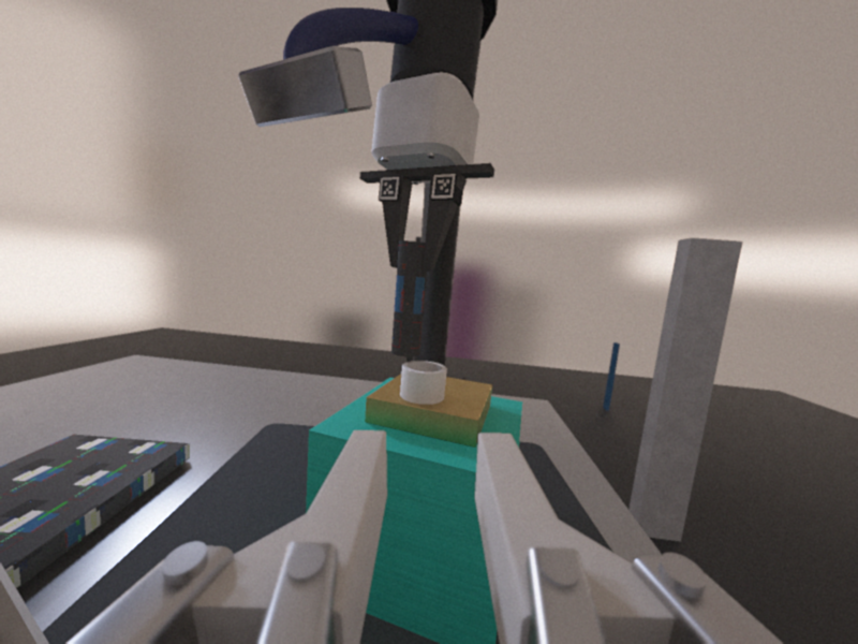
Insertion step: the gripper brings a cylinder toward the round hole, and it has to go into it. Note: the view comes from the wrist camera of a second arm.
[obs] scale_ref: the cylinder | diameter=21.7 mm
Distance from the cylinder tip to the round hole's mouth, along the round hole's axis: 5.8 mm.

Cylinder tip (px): x=405, y=353
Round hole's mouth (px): x=424, y=366
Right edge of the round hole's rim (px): x=442, y=368
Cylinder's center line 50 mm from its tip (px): x=410, y=285
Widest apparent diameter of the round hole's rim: 35 px
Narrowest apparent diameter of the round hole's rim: 9 px
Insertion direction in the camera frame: [-0.08, 0.99, 0.14]
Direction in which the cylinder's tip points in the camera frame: [-0.08, 0.99, 0.14]
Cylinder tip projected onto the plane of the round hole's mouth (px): x=405, y=360
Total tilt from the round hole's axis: 0°
